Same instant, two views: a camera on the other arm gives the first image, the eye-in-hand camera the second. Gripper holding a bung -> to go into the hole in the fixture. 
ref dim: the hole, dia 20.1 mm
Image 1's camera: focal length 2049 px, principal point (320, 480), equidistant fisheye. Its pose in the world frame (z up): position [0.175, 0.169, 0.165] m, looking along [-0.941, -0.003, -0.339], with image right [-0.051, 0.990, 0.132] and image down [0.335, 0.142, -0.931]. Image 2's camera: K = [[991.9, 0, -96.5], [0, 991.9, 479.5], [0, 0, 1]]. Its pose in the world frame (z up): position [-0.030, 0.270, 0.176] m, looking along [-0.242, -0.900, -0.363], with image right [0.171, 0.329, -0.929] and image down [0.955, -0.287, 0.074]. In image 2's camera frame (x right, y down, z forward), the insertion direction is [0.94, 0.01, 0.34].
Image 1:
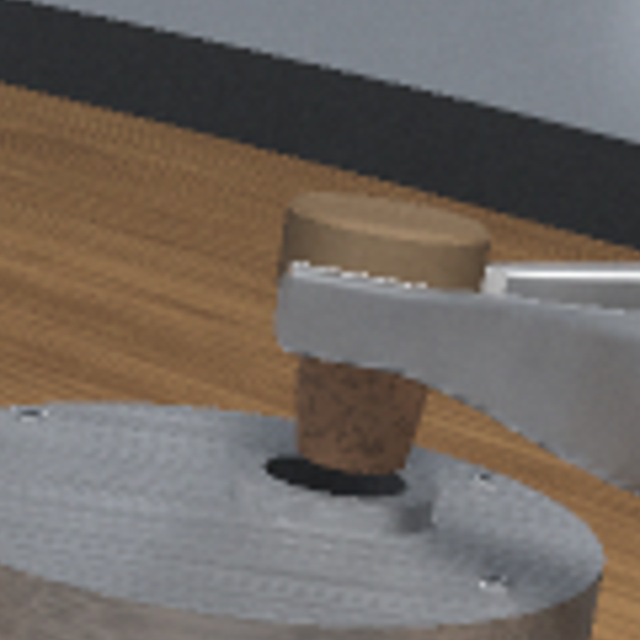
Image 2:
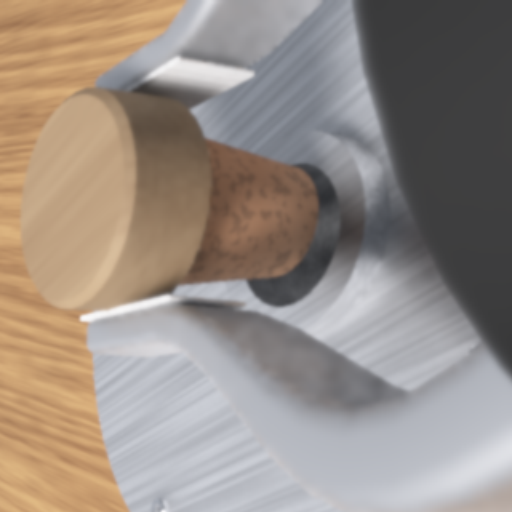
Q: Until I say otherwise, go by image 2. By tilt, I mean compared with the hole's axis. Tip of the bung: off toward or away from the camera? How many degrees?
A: Away, 2°
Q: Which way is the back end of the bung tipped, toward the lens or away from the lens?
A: Toward the lens
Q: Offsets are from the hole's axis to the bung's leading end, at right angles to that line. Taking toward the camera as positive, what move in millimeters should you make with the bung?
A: -1 mm
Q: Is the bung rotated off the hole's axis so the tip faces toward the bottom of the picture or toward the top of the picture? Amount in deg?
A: 1° up
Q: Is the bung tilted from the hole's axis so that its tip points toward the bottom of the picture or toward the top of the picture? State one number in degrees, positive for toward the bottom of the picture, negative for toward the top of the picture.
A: -1
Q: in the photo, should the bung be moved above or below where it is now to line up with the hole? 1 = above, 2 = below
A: 2
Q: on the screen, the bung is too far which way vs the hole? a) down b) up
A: b
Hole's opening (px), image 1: (336, 475)
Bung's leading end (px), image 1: (350, 456)
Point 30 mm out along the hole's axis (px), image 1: (367, 261)
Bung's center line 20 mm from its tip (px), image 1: (374, 315)
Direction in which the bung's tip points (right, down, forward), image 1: [-0.15, 0.95, 0.28]
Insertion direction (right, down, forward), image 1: [-0.14, 0.96, 0.26]
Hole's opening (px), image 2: (287, 236)
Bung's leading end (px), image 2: (278, 222)
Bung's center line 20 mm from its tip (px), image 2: (159, 209)
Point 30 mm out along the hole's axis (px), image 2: (105, 215)
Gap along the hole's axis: 3 mm
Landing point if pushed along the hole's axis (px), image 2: (293, 224)
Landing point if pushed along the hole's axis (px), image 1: (348, 475)
